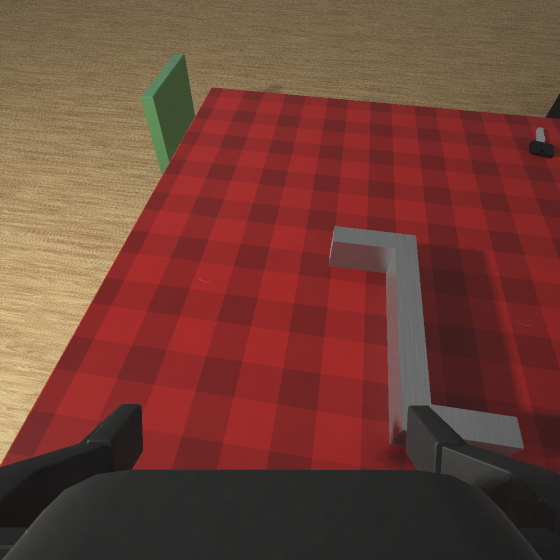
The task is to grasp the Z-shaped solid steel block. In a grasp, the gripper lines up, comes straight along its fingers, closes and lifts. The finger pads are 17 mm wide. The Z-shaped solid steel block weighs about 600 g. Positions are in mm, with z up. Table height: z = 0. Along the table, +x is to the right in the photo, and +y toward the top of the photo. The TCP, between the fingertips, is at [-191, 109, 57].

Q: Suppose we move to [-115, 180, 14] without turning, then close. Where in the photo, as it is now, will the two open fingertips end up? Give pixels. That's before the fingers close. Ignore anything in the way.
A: [320, 326] and [491, 327]

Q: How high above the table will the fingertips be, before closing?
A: 14 mm

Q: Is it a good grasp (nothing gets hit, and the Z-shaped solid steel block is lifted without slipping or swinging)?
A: Yes
